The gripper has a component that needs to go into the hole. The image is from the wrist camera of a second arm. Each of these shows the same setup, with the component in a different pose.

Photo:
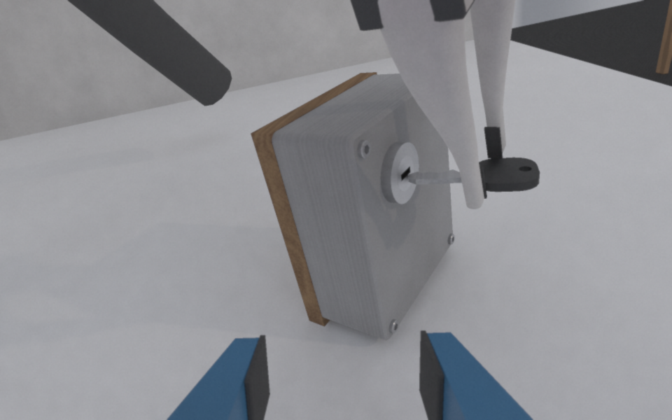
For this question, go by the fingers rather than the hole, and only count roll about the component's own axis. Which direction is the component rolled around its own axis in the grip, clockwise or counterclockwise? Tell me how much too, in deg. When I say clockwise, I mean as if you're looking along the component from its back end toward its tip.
Clockwise, 21°
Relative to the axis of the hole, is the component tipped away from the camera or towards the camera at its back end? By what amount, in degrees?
Away, 17°
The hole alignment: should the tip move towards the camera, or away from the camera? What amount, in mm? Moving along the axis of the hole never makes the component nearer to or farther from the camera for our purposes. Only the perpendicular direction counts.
Towards, 1.8 mm
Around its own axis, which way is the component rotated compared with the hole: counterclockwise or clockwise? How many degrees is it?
Clockwise, 1°

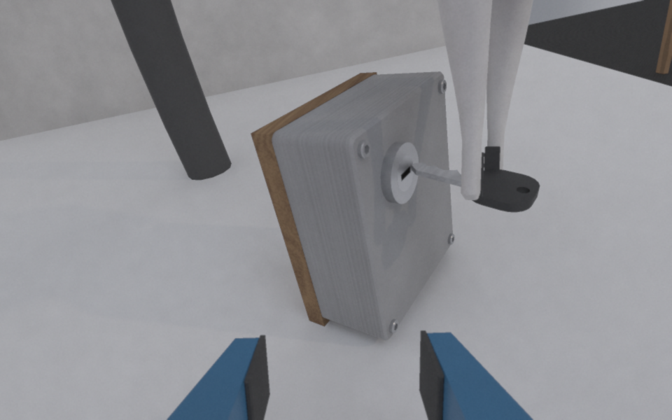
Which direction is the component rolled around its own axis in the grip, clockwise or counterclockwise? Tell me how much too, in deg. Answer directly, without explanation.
Counterclockwise, 18°
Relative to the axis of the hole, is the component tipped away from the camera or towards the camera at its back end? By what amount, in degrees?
0°
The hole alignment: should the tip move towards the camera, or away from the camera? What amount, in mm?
Towards, 4.9 mm
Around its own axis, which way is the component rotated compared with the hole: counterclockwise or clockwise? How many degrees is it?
Clockwise, 1°

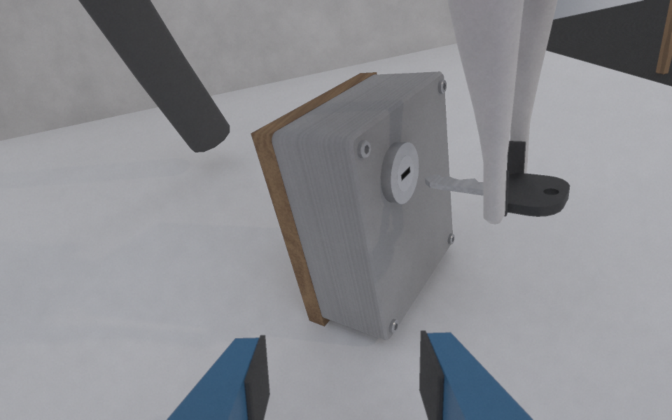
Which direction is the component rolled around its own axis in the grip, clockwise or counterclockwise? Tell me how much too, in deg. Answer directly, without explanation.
0°
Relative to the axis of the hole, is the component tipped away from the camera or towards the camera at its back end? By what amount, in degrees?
Towards, 3°
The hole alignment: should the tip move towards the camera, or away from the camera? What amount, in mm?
Away, 3.1 mm
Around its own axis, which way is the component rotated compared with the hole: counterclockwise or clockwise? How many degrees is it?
Clockwise, 2°

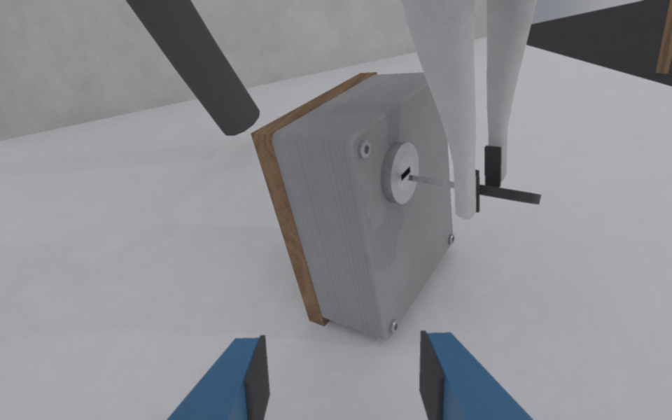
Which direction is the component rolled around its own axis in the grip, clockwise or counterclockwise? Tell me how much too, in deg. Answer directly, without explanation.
Clockwise, 31°
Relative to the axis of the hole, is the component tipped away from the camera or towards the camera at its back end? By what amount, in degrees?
Towards, 5°
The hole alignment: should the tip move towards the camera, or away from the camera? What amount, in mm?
Away, 0.3 mm
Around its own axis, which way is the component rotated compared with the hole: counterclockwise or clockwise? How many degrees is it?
Clockwise, 31°

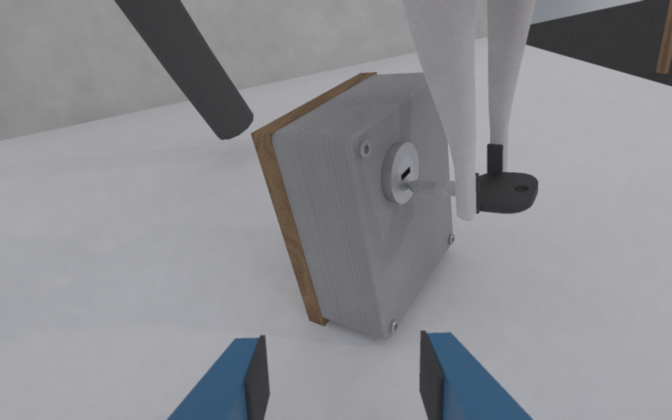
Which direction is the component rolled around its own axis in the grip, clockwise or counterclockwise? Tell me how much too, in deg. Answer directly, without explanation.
Counterclockwise, 3°
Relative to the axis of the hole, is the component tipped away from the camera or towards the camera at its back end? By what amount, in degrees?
Towards, 1°
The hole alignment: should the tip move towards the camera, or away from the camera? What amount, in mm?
Towards, 4.0 mm
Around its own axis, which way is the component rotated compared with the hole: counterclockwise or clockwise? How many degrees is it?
Counterclockwise, 3°

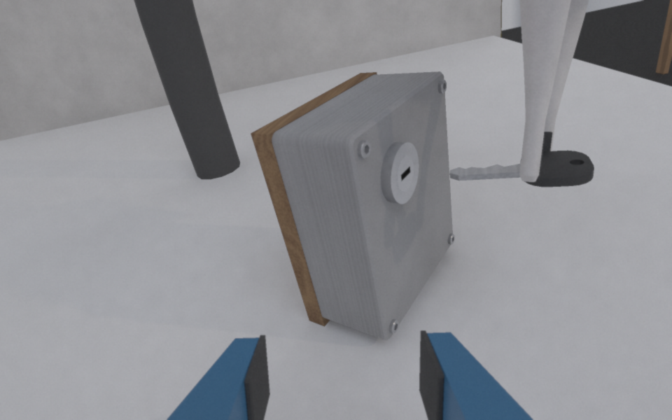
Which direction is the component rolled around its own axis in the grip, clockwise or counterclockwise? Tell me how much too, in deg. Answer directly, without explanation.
Counterclockwise, 21°
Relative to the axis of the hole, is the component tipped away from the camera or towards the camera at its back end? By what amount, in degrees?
Away, 16°
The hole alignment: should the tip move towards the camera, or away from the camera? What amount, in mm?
Towards, 4.5 mm
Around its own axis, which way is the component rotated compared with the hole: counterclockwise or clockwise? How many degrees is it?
Clockwise, 1°

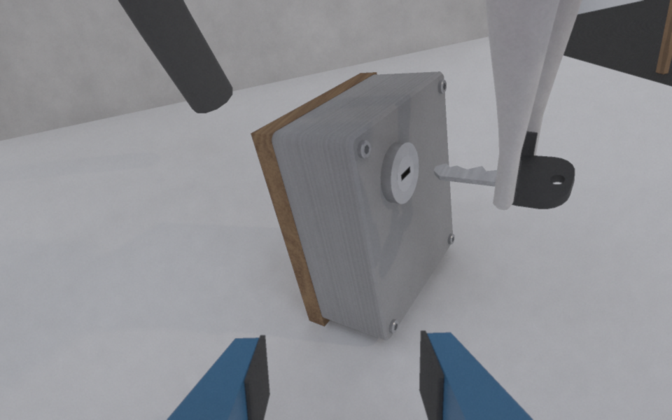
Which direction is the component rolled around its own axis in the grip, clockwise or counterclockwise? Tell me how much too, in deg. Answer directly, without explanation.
Counterclockwise, 15°
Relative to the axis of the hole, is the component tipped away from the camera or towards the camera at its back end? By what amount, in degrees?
Towards, 1°
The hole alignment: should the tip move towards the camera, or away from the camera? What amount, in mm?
Towards, 3.4 mm
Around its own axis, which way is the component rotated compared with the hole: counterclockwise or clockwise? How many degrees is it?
Counterclockwise, 15°

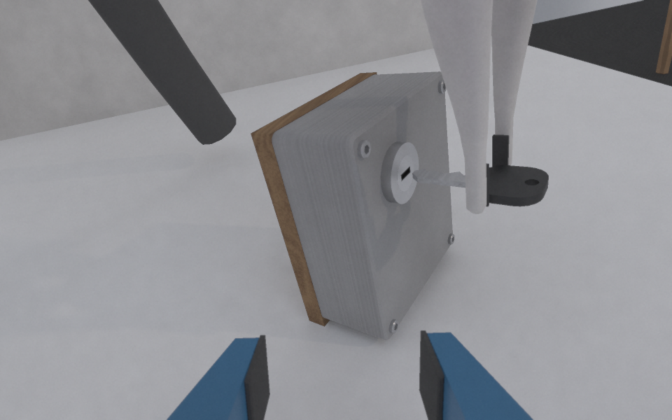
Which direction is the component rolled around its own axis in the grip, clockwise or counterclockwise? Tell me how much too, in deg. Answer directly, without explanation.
0°
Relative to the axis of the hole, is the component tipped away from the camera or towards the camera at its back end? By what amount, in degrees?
0°
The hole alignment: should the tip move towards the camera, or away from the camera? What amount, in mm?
0.0 mm
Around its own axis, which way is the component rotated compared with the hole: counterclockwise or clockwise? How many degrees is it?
0°
